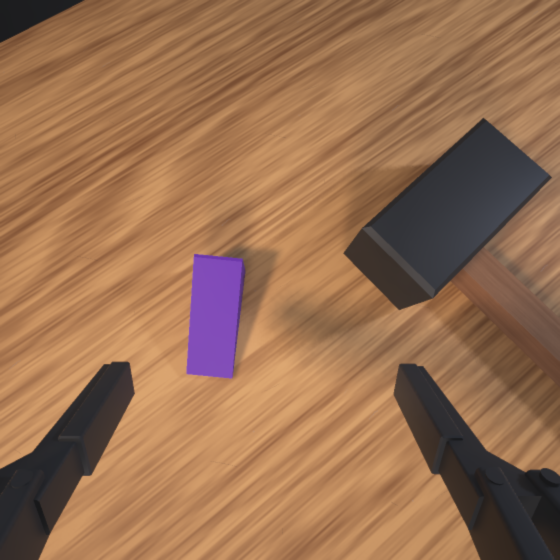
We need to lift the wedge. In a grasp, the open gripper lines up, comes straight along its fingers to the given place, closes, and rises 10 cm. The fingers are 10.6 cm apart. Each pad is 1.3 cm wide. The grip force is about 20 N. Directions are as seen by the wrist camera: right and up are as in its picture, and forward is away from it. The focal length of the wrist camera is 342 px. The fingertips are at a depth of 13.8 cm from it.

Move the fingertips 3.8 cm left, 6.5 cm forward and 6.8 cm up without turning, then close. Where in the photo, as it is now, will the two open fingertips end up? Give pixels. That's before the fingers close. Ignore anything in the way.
(115, 230) and (295, 233)

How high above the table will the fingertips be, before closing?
4.0 cm

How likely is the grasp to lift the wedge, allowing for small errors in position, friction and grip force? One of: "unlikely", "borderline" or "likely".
unlikely

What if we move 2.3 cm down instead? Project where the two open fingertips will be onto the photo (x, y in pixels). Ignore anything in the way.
(132, 436) and (395, 436)

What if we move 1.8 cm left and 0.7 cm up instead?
(88, 359) and (351, 360)

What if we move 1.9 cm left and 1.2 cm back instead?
(65, 387) and (354, 388)

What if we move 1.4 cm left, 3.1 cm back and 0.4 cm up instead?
(43, 395) and (385, 396)

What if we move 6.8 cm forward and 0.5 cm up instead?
(181, 337) and (357, 338)
